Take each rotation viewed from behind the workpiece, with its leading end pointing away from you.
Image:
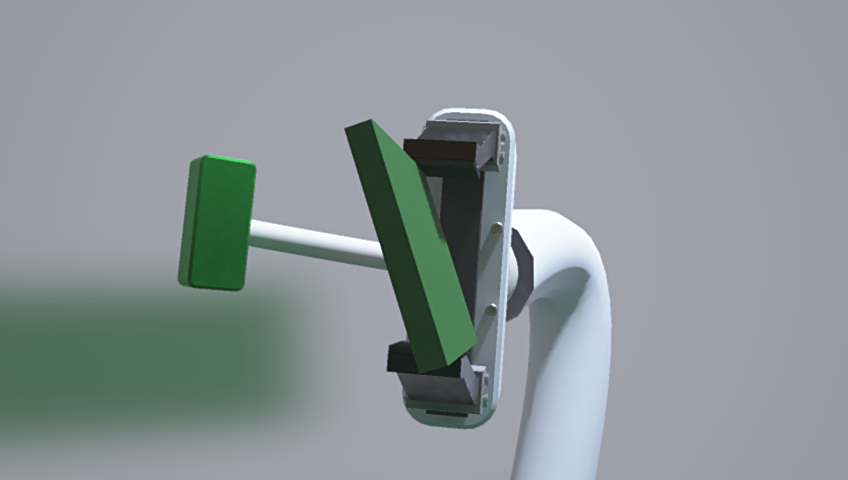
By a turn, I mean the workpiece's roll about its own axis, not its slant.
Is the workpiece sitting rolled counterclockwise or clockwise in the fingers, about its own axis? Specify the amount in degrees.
Clockwise, 22 degrees
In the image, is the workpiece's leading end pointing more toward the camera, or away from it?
Toward
